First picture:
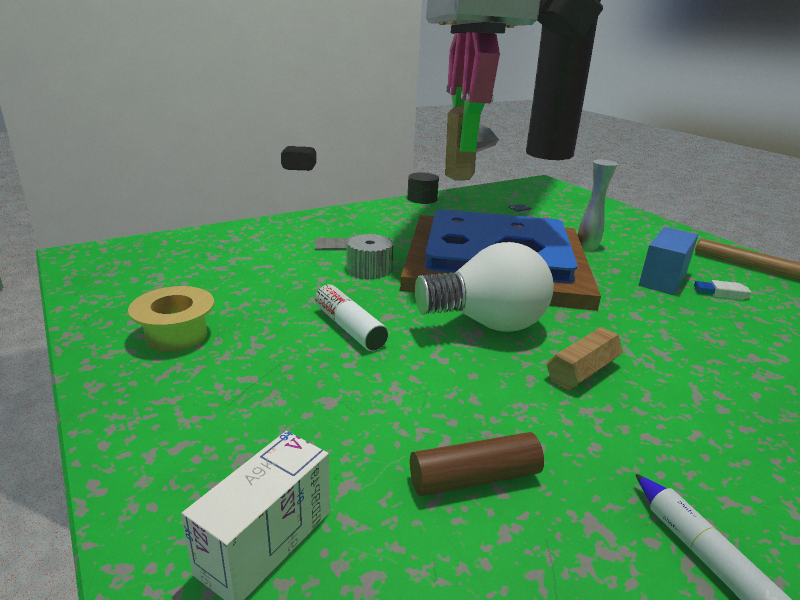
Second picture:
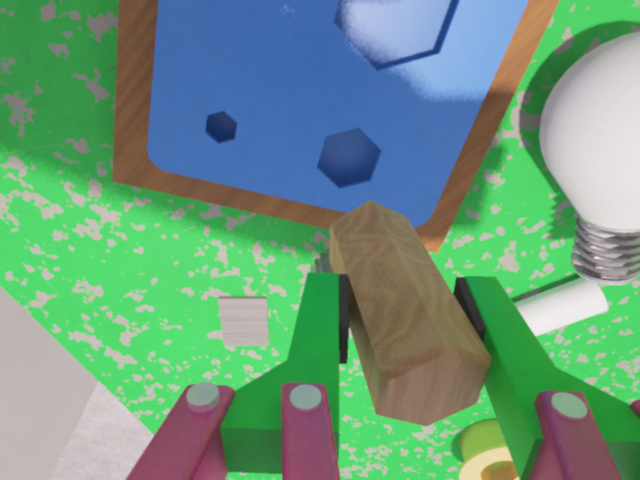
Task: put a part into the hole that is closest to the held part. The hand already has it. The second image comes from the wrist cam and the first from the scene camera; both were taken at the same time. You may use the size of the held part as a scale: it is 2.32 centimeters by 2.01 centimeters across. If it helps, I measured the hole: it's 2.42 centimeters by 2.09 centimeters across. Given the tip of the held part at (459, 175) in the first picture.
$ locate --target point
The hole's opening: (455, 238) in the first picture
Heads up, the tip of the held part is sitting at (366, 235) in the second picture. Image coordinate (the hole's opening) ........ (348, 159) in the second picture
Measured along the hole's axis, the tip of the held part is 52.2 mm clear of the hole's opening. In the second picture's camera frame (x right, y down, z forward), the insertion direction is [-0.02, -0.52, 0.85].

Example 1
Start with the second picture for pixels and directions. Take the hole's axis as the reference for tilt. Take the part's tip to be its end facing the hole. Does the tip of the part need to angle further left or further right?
Further right
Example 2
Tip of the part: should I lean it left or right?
Right.
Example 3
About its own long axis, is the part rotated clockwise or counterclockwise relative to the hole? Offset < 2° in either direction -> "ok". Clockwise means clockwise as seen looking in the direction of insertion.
counterclockwise
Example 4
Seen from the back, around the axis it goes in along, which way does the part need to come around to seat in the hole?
Clockwise
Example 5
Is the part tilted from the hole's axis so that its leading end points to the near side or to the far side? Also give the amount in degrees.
near side, 6°
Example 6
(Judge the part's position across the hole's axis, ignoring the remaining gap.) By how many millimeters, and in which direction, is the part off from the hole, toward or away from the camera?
1.3 mm away from the camera
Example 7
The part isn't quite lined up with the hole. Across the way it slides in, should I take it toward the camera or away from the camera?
toward
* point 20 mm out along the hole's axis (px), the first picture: (457, 215)
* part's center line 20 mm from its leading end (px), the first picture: (461, 150)
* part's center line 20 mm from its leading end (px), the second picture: (387, 284)
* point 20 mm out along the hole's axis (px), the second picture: (354, 181)
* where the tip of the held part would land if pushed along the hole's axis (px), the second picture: (349, 162)
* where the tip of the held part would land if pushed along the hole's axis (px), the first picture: (453, 239)
